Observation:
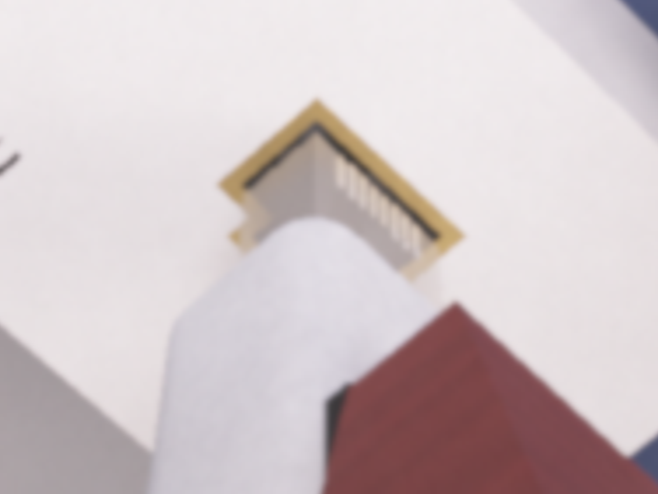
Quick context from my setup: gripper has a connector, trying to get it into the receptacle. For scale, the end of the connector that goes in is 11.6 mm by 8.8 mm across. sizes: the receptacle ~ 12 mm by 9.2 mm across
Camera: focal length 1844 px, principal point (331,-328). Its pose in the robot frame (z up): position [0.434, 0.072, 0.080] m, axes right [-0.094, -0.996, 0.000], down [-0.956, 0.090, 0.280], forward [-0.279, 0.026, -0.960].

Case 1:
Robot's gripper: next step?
It's lined up and straight, so slide it straight in.
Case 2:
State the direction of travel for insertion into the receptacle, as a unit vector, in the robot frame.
[0.00, 0.00, -1.00]
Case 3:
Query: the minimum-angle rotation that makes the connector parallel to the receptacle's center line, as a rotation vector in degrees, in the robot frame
[0, 0, 0]
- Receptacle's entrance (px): (341,210)
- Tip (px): (341,218)
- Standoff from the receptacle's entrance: 1.0 mm
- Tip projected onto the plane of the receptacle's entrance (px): (340,209)
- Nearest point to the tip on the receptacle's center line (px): (341,219)
